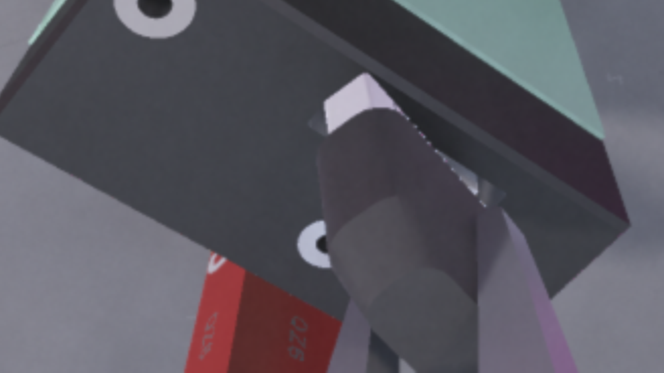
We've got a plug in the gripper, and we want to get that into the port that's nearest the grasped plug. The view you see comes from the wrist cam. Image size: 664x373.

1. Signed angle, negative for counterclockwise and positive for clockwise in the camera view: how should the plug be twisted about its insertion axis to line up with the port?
-17°
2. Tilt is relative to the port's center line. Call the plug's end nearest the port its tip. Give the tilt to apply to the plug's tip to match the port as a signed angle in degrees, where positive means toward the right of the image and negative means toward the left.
+8°
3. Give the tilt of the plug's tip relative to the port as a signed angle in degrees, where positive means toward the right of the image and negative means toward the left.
-8°
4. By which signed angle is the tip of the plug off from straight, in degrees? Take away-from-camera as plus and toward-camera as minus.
+3°
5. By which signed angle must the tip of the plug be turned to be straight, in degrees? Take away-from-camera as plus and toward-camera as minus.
-3°
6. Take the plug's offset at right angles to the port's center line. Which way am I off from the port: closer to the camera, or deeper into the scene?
Closer to the camera.
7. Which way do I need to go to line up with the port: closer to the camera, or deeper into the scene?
Deeper into the scene.
